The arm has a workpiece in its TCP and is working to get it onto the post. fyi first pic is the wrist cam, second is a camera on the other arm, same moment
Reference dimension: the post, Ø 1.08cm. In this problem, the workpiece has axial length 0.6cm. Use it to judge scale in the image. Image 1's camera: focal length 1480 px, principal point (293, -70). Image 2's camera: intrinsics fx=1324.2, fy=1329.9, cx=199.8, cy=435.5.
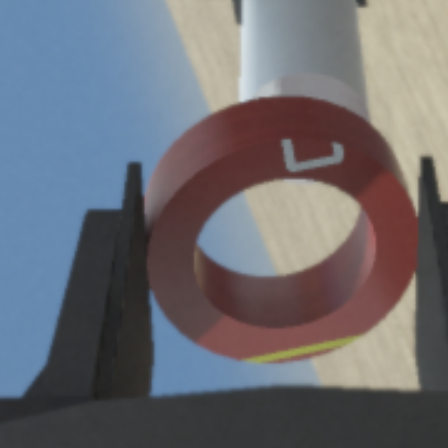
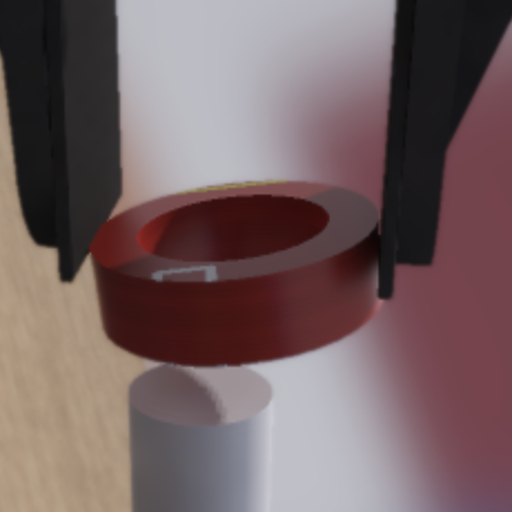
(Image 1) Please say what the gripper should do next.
Tilt the workpiece's back end 7° left, pivoting on its leading end. Shift the workpiece 2.6 mm right and 3.7 mm towards the camera. Then push it straight on.
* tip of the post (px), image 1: (305, 129)
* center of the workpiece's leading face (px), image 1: (275, 205)
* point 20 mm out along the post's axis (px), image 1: (313, 288)
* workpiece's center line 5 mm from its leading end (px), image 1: (283, 244)
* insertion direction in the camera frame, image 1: [-0.02, -0.43, 0.90]
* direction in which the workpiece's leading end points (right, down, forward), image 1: [-0.14, -0.43, 0.89]
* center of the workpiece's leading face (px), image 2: (241, 308)
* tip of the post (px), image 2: (200, 391)
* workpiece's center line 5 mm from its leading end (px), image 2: (234, 244)
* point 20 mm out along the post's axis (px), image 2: (200, 122)
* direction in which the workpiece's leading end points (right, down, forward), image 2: [0.12, 0.88, 0.46]
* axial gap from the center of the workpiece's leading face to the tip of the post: 5.2 mm
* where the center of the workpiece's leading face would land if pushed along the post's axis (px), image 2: (240, 371)
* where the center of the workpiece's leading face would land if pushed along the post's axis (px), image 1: (274, 168)

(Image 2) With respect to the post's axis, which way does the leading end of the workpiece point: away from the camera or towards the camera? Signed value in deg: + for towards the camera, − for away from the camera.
1
